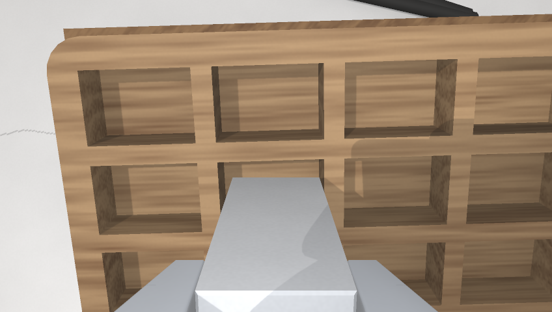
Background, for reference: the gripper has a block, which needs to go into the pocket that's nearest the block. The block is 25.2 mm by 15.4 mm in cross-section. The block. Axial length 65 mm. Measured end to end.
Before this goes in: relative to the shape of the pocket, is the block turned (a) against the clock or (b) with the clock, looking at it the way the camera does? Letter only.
b

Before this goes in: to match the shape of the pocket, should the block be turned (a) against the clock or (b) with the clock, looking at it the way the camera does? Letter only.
a
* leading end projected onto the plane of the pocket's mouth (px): [275, 195]
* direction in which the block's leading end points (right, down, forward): [0.00, -0.23, 0.97]
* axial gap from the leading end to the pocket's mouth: 5.9 mm
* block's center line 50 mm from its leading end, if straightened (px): [277, 291]
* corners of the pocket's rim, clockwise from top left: [217, 162], [324, 159], [324, 228], [221, 231]

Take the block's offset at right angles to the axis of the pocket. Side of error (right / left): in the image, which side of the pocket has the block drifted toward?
Right

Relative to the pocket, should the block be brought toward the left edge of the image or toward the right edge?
It should be brought toward the left edge.
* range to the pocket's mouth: 14.2 cm
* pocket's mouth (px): [271, 195]
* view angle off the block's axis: 19°
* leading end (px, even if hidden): [276, 201]

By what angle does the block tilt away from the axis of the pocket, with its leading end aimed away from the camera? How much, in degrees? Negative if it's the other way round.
1
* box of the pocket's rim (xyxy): [217, 159, 324, 231]
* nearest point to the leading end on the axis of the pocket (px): [271, 202]
